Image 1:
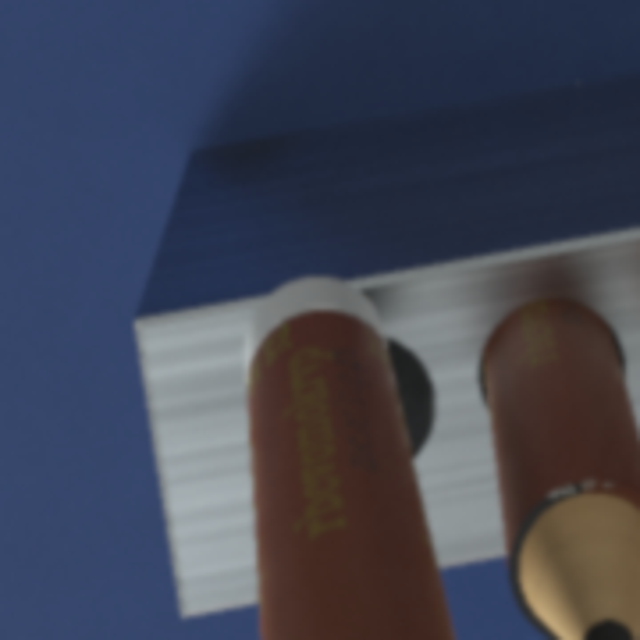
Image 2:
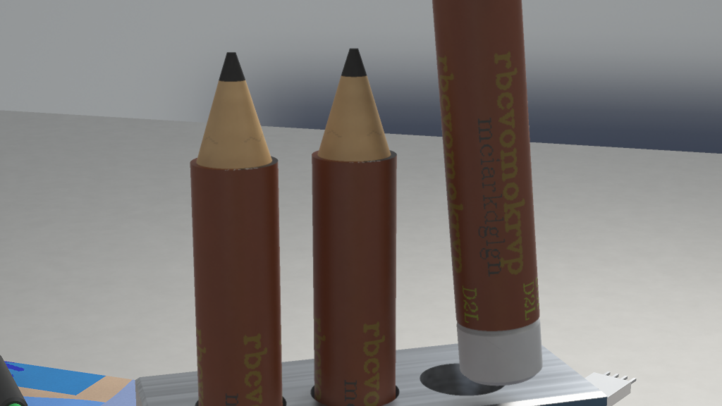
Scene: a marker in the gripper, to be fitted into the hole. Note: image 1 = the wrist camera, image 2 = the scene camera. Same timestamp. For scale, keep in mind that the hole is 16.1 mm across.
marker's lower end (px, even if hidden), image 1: [314, 343]
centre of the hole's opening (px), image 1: [361, 407]
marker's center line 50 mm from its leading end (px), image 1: [347, 573]
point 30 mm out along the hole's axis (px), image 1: [358, 538]
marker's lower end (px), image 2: [501, 371]
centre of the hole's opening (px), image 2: [463, 379]
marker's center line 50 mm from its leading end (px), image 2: [483, 92]
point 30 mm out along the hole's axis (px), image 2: [466, 221]
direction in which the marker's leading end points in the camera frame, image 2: [0.09, 0.97, 0.23]
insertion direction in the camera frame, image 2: [0.00, 0.97, 0.23]
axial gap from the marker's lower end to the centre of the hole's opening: 0.0046 m
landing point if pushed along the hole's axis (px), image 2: [500, 395]
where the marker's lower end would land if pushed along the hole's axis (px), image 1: [315, 327]
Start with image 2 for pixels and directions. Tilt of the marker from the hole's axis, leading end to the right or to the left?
right
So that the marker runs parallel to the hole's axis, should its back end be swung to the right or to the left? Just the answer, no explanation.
right
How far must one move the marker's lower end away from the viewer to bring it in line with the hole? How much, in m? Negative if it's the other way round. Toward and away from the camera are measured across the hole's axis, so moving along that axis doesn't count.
0.0074
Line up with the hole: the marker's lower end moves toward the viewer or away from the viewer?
away
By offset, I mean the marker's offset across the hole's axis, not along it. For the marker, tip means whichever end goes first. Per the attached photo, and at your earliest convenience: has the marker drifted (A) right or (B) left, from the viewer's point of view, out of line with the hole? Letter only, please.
A
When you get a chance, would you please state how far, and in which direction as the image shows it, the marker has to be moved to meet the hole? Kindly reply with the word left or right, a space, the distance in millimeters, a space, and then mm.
left 6.9 mm
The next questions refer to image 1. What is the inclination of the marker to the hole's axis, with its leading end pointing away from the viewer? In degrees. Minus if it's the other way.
0.0
